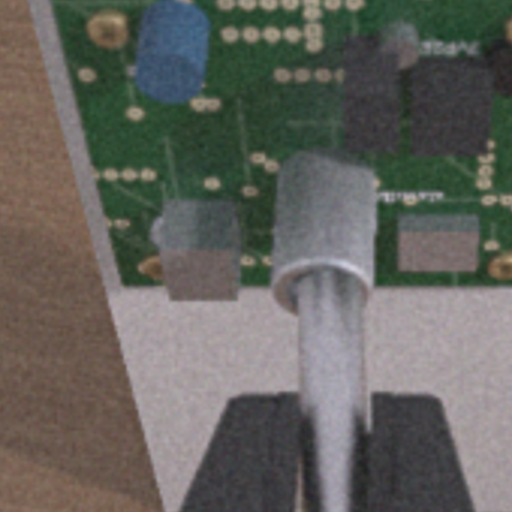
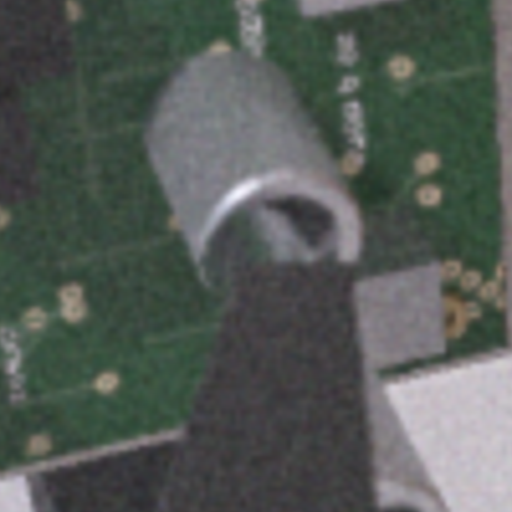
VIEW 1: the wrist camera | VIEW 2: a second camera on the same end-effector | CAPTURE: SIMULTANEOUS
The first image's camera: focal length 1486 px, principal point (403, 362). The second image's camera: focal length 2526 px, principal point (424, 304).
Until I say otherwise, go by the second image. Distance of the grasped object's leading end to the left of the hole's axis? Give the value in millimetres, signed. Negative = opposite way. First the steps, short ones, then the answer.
Tip at (251, 254), hole at (283, 246)
Gap along the axis ≈ 1.3 mm
Pushed straight in, it lands at (246, 243)
Its miss has a component of 31.6 px left
Scale that way ≈ 16.18 px/mm
Offset = 31.6 / 16.18 = 2.0 mm
Answer: 2.0
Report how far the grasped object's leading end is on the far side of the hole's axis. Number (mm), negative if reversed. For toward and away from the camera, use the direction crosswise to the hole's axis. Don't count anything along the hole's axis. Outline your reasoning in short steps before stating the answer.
The second image: tip at (251, 254), hole at (283, 246)
The first image: tip at (329, 289), hole at (322, 293)
Let g be the gap along the axis, d the offset away from the second image's camera, and s the offset to the right in the second image
s ≈ -2.0 mm
In the second image it looks -0.4 mm out along the axis: 0.61 g + 0.8 d + 0.01 s = -0.4
In the first image it looks 0.8 mm across the axis (right is positive): -0.94 d + 0.33 s = 0.8
Solving: g = 1.4 mm, d = -1.6 mm
Answer: -1.6
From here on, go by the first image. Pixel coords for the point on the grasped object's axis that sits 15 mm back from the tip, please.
(333, 413)
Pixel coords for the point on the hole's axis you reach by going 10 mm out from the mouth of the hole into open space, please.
(318, 372)
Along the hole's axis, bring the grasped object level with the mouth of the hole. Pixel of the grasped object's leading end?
(330, 279)
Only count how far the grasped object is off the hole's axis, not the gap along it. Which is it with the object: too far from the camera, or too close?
Too close to the camera, 2.3 mm.
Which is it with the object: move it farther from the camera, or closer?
Move it farther from the camera, 2.3 mm.
